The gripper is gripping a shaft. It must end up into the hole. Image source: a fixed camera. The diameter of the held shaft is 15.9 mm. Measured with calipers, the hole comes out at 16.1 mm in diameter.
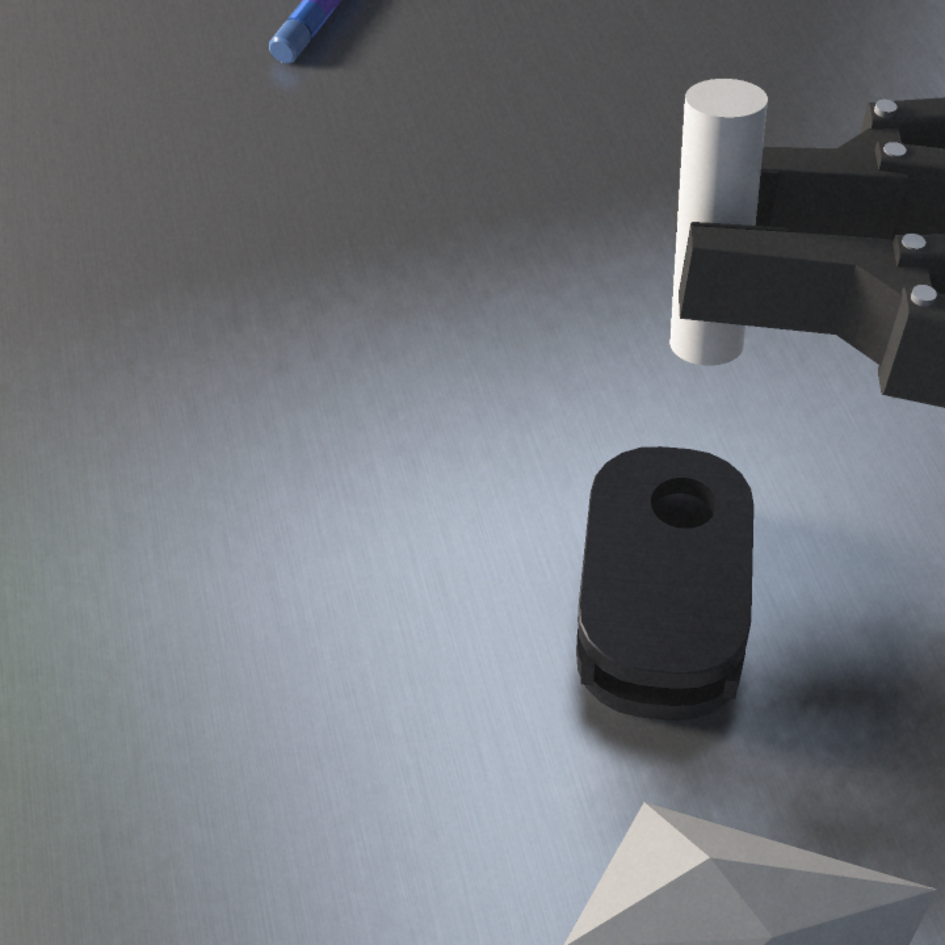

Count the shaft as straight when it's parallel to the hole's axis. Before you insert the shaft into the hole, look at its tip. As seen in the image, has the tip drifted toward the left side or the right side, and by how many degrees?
The right side, 2 degrees
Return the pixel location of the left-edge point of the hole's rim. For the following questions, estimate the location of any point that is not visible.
(650, 498)
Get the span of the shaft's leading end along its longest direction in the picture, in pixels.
74 px
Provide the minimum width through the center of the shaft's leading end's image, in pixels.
43 px
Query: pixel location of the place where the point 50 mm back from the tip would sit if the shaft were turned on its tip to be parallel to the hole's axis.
(729, 162)
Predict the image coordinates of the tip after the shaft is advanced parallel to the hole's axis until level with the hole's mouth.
(685, 514)
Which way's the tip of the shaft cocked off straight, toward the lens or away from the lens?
Toward
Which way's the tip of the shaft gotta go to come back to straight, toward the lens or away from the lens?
Away
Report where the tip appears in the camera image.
(706, 343)
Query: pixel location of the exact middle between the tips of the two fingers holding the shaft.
(682, 230)
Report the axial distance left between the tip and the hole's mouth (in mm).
60 mm
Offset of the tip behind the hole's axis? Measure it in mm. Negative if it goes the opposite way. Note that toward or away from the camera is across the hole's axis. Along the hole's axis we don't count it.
-4
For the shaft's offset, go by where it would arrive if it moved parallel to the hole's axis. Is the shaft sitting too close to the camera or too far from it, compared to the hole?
Too close
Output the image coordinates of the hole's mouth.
(683, 502)
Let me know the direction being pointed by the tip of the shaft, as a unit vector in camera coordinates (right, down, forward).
[0.03, 0.77, 0.64]
